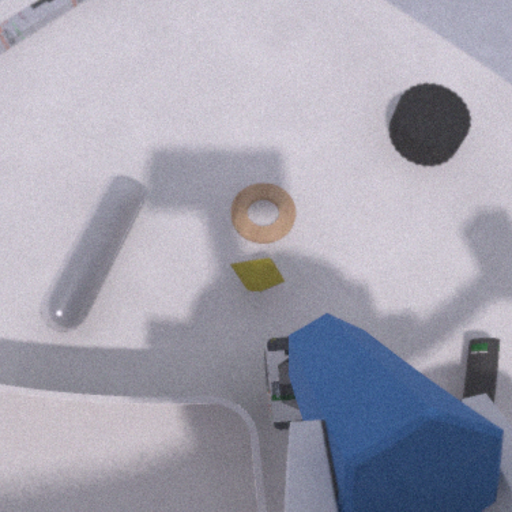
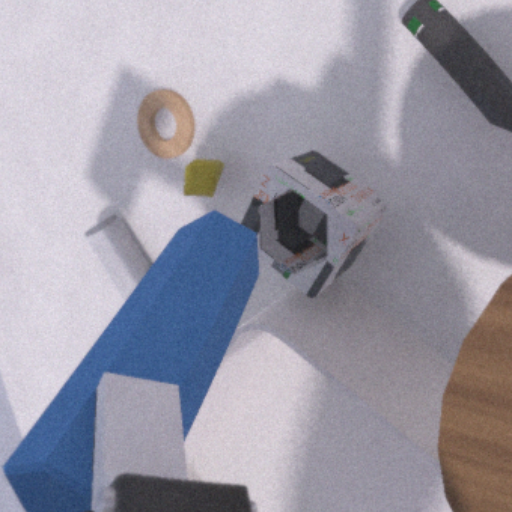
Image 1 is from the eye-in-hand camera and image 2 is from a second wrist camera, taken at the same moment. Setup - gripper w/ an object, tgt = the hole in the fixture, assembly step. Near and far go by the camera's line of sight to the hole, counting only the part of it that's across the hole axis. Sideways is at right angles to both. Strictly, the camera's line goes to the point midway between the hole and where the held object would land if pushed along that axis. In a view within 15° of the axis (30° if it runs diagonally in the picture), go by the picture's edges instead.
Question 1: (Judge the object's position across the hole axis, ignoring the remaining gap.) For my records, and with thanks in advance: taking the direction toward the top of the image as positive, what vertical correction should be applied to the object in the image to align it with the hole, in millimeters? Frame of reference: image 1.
-8 mm

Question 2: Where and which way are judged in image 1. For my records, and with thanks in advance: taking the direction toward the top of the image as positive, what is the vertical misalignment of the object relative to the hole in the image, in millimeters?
+8 mm

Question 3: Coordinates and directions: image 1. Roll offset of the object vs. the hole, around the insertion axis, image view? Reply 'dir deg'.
cw 4

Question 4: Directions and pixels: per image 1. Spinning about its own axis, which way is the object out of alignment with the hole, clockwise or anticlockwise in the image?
It's out clockwise.

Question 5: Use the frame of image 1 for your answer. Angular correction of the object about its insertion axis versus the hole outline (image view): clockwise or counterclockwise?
counterclockwise

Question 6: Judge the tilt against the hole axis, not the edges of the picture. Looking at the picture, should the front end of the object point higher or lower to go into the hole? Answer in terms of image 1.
lower
